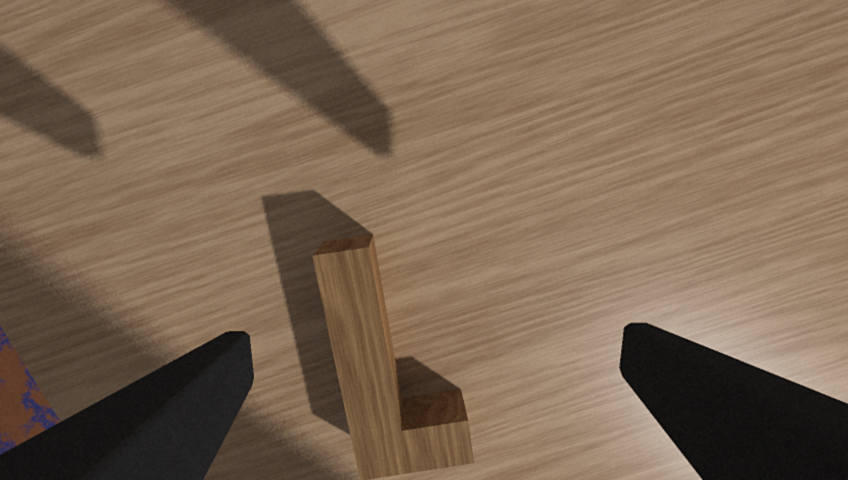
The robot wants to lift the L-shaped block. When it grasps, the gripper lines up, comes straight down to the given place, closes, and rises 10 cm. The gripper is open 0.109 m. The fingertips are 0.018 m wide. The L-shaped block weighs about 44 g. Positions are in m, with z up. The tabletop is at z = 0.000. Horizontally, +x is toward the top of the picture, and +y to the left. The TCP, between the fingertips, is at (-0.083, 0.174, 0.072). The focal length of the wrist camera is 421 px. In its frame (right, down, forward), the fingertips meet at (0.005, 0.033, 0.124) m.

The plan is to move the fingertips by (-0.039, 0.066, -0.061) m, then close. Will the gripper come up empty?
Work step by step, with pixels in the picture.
Open fingertips: (155, 372) and (402, 366)
Their height above the table: 0.012 m
Way in: clear.
The fingers overlap it by 0.012 m from their tips.
Width at the pads: 0.022 m
Once gripped, the pads press on it head-on.
Weight: about 44 g
Center of mass: (382, 374), 0.007 m horizontally from the middle of where it's gripped
The pads can hold that.
Answer: No

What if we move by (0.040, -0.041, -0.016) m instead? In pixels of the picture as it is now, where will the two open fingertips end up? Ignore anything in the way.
(392, 209) and (733, 206)

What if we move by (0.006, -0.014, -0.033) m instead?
(322, 294) and (616, 289)

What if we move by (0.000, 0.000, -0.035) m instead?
(285, 309) and (574, 303)

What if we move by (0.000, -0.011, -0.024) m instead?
(310, 320) and (618, 314)
